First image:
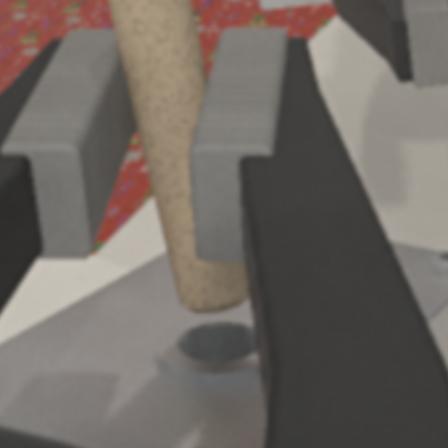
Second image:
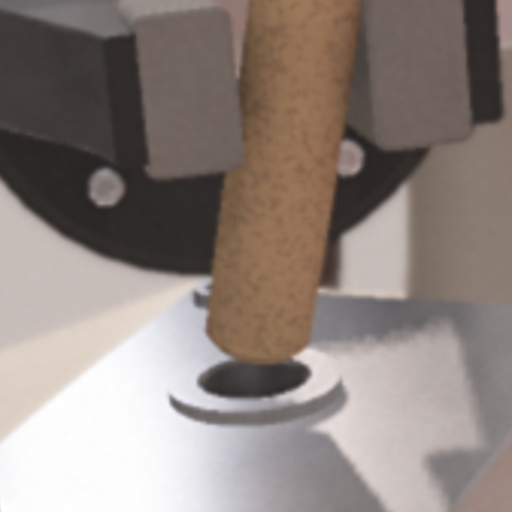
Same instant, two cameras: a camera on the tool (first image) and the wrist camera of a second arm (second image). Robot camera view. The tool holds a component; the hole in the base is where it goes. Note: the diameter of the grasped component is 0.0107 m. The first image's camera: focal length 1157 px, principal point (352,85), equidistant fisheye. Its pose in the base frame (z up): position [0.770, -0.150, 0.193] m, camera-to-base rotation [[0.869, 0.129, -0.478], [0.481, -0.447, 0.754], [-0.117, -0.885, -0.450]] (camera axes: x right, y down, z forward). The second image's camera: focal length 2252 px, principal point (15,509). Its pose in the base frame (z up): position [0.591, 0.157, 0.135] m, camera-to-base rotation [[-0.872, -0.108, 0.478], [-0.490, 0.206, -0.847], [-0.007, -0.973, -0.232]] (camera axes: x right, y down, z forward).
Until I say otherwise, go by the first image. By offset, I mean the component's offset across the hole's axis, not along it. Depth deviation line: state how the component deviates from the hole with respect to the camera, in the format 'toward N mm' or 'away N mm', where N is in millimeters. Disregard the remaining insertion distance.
away 2.9 mm
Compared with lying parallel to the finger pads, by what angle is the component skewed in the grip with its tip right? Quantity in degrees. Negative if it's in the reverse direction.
+11
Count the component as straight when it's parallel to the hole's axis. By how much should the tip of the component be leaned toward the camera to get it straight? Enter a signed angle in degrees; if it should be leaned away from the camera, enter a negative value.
-7°
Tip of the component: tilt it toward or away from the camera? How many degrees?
Away, 7°
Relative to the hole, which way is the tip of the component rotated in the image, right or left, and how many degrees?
Right, 10 degrees
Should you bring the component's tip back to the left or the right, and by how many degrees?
The left, 10°
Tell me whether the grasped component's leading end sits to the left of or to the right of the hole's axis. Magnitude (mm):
0.2 mm right
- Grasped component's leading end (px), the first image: (219,303)
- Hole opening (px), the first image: (220,341)
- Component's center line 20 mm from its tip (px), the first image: (186,166)
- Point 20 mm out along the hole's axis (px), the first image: (212,207)
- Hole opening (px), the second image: (254,377)
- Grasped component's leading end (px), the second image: (255,346)
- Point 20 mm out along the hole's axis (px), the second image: (239,194)
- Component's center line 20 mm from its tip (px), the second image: (282,164)
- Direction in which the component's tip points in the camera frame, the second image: [-0.08, 0.86, 0.51]
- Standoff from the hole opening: 4.5 mm
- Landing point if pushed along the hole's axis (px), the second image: (258,387)
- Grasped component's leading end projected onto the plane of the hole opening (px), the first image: (221,331)
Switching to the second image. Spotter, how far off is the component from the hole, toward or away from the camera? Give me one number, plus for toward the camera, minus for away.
+2.9 mm
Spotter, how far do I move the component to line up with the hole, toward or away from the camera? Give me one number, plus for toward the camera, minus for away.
-2.9 mm
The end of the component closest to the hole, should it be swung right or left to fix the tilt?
It should be swung right.
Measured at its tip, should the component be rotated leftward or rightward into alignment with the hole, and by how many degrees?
Rightward, 11°
